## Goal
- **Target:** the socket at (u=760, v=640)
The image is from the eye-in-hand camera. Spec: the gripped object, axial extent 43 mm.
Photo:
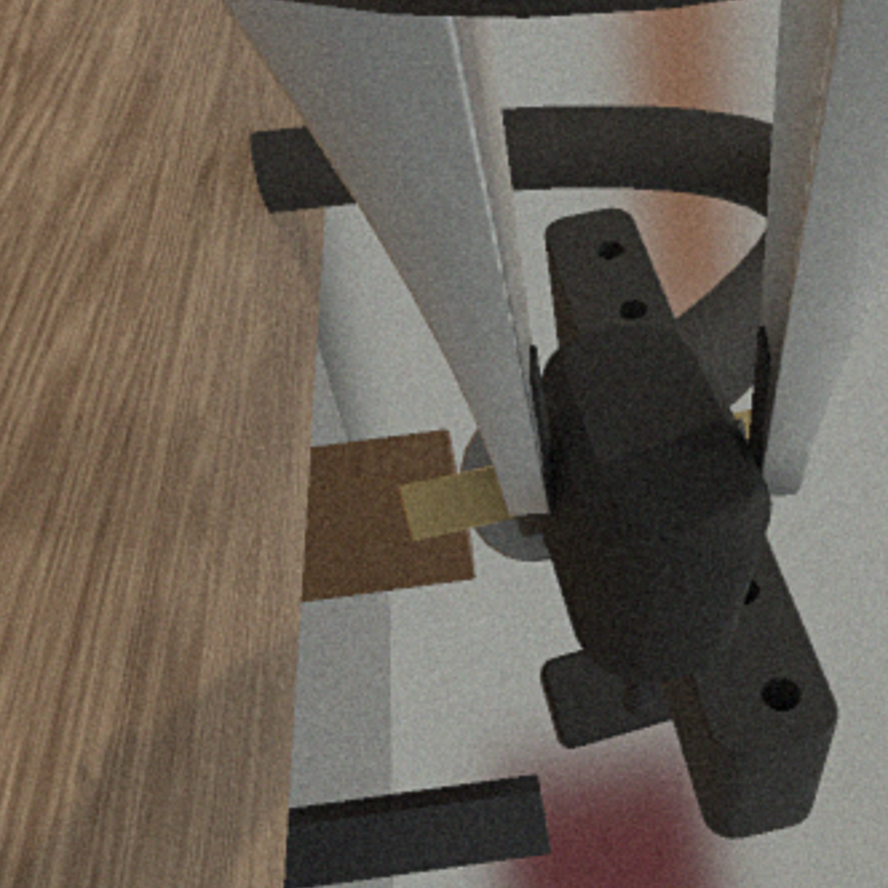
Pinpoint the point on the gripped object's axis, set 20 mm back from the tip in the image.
(632, 559)

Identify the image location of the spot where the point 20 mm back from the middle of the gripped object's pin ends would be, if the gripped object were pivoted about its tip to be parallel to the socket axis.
(610, 560)

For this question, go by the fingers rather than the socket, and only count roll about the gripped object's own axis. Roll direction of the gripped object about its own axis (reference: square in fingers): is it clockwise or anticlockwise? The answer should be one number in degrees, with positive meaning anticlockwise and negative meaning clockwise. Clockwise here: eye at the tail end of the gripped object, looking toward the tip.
+14

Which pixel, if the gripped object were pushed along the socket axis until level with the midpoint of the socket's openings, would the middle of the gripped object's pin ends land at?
(619, 659)

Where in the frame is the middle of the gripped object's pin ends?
(618, 648)

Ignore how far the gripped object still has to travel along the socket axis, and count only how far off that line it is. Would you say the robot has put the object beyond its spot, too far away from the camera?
No

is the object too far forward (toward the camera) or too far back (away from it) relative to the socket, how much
too far forward, 4 mm

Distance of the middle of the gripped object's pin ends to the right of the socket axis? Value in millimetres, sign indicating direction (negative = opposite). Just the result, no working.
-20

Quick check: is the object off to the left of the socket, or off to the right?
It's off to the left.

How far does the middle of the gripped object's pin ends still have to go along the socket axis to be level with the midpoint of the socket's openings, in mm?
3 mm

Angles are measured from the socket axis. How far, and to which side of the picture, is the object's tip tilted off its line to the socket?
8° to the left

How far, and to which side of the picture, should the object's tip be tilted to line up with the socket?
8° to the right

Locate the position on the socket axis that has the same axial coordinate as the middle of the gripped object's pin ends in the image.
(761, 628)
